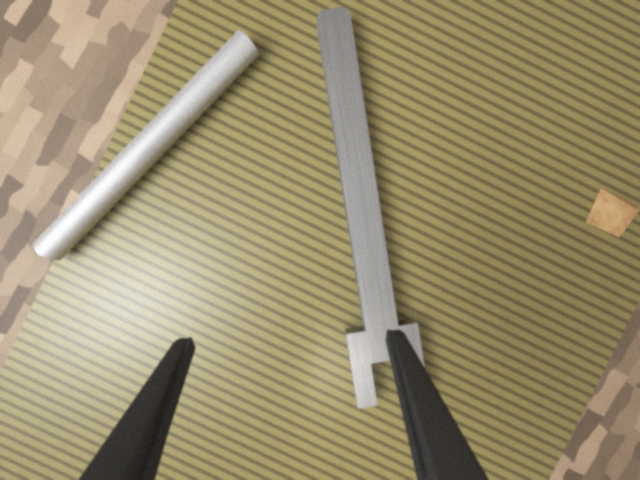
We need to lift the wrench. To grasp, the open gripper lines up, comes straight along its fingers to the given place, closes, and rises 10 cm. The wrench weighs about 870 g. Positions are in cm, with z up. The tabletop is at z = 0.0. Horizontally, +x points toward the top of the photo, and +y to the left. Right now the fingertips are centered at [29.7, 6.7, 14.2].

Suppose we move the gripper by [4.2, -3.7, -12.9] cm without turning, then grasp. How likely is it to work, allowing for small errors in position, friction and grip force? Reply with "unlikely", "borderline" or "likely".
borderline

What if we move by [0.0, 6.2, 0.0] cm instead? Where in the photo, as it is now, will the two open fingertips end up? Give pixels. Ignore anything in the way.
[5, 342] and [199, 335]

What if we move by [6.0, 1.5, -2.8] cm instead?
[181, 176] and [335, 170]

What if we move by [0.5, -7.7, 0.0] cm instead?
[425, 326] and [614, 319]

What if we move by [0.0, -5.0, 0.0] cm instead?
[343, 341] and [533, 334]

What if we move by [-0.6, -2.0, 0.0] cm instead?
[254, 360] and [445, 352]

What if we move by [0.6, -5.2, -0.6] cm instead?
[347, 318] and [527, 311]

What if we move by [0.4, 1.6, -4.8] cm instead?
[197, 300] and [331, 295]
